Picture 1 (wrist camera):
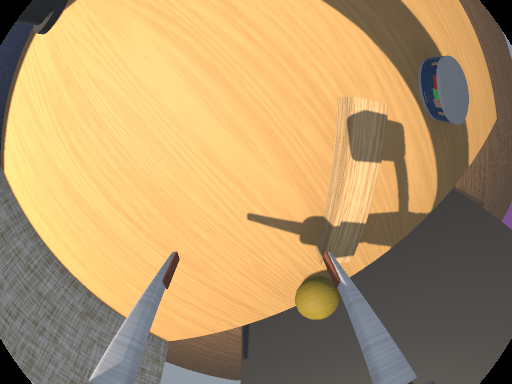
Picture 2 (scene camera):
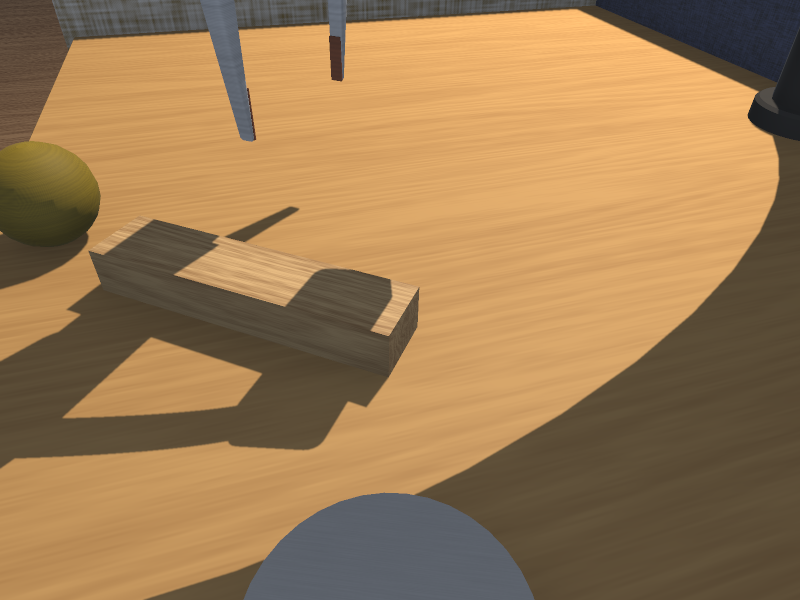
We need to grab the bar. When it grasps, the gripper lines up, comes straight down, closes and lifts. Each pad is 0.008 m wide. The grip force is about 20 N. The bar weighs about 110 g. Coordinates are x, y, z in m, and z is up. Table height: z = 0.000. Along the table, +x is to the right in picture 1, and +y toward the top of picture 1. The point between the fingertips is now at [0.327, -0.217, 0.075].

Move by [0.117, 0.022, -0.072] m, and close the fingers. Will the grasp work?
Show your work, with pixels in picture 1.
Open fingertips: [317, 185] and [392, 186]
Their height above the table: 0.002 m
Way in: clear.
The fingers overlap it by 0.025 m from their tips.
Width at the pads: 0.039 m
Once gripped, the pads press on it head-on.
Weight: about 110 g
Center of mass: [351, 190], 0.001 m horizontally from the middle of where it's gripped
The pads can hold that.
Answer: Yes

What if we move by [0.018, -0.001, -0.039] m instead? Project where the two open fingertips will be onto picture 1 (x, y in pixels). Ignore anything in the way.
[212, 225] and [328, 224]

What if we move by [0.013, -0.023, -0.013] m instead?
[204, 265] and [327, 262]

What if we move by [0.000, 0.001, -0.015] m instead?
[184, 240] and [318, 240]

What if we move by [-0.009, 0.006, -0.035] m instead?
[180, 220] and [302, 221]
